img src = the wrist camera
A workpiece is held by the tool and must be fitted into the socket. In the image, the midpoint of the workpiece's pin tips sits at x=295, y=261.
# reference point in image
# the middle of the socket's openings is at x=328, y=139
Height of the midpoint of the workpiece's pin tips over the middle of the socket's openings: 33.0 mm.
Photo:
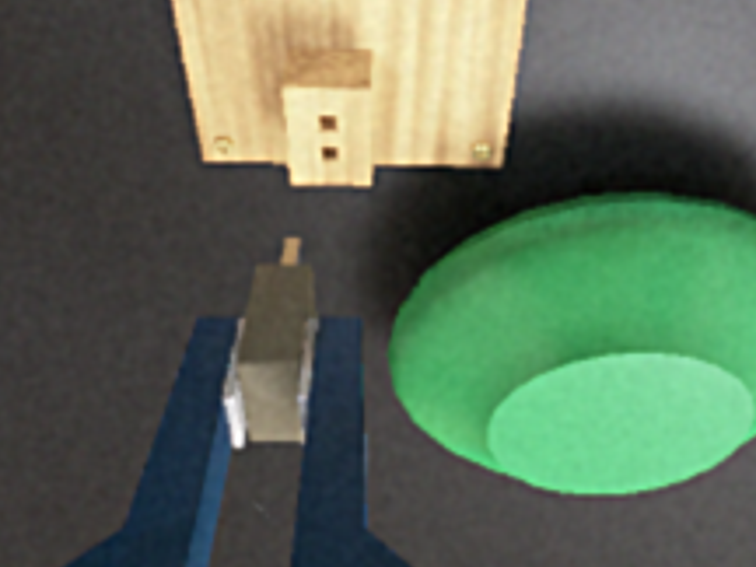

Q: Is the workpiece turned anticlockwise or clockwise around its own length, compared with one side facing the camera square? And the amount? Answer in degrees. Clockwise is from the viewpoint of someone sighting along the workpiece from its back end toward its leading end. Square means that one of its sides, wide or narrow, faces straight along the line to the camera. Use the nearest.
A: anticlockwise, 11°

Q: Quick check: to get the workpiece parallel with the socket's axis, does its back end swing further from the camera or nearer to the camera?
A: further

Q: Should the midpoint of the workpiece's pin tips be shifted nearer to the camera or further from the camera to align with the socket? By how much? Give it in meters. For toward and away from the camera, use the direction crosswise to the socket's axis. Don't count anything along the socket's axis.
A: nearer, 0.002 m

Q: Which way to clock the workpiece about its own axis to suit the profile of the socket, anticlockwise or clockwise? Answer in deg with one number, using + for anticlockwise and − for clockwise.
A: -1
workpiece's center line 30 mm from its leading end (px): x=275, y=385
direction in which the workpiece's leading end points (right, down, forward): [0.00, -0.62, 0.78]
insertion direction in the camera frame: [0.01, -0.72, 0.69]
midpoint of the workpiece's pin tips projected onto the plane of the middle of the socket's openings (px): x=310, y=144
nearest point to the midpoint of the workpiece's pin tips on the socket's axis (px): x=316, y=256
